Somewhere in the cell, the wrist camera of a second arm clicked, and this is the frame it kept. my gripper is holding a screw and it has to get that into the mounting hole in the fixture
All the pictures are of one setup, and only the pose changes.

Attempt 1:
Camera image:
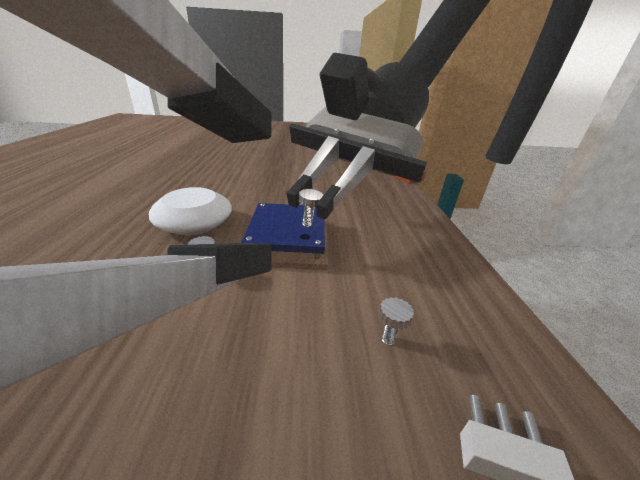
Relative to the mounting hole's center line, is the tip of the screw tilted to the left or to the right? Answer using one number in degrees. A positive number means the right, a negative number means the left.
-5

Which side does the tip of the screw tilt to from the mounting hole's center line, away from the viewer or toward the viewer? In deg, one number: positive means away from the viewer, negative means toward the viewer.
3

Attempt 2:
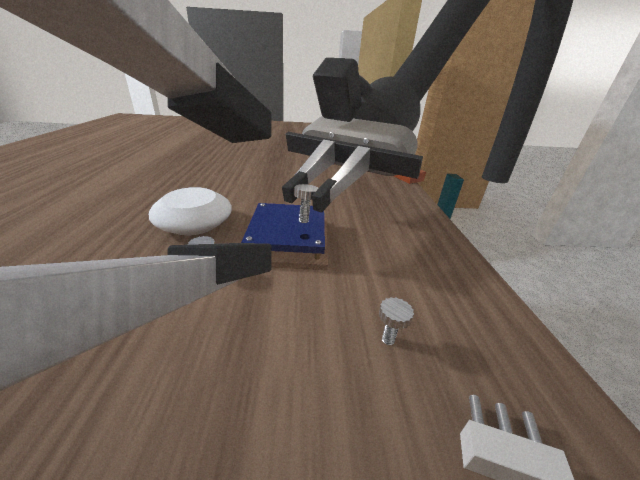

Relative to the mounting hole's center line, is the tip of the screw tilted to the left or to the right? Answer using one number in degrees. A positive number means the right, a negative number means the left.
-3

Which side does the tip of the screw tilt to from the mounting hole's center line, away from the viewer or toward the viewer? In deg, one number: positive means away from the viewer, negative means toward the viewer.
-6

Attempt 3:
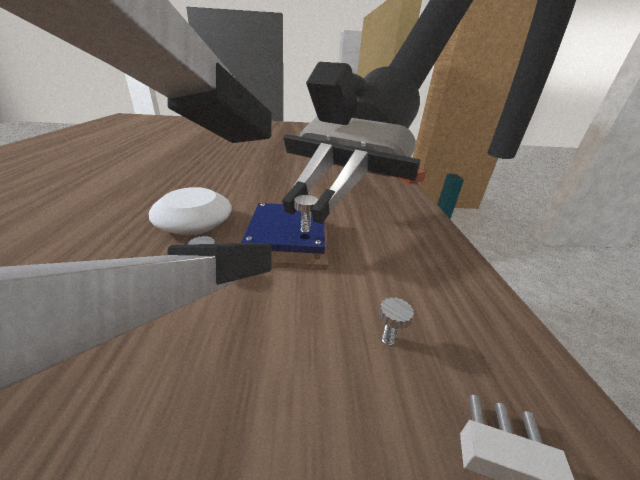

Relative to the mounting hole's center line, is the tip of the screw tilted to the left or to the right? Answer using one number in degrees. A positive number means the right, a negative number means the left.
0

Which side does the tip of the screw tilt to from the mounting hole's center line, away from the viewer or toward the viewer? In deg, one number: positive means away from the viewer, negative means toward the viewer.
0

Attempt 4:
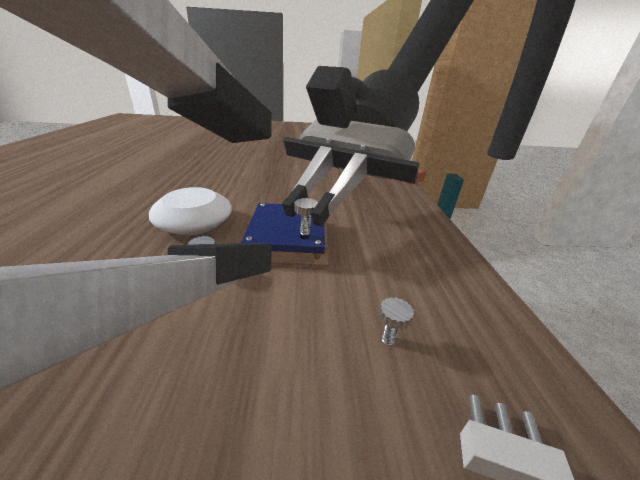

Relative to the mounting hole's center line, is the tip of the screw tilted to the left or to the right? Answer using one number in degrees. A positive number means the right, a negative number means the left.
0

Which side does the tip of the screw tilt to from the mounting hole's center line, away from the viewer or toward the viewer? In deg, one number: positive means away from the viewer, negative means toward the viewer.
0

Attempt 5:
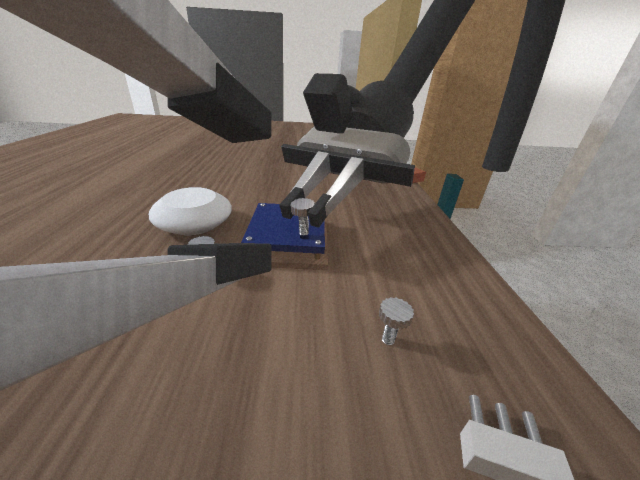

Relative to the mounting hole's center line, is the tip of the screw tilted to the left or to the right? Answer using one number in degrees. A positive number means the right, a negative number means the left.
4

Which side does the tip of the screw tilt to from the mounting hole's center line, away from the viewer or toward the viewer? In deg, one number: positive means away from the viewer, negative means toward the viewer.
3

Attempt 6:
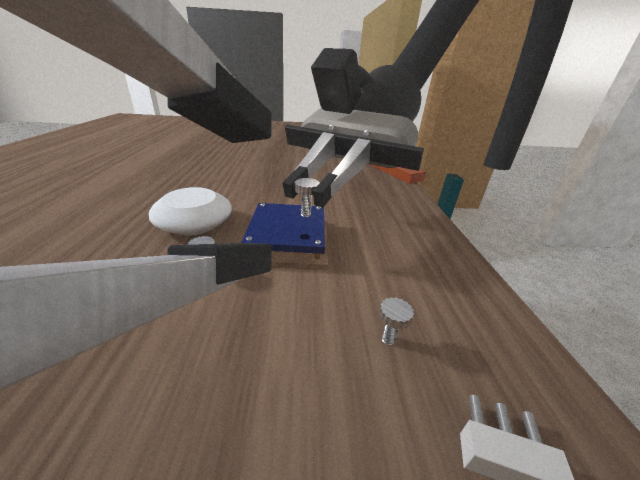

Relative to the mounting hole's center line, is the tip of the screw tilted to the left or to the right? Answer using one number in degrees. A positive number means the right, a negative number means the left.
0

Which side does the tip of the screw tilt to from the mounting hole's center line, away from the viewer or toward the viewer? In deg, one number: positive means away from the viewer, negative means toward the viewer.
0
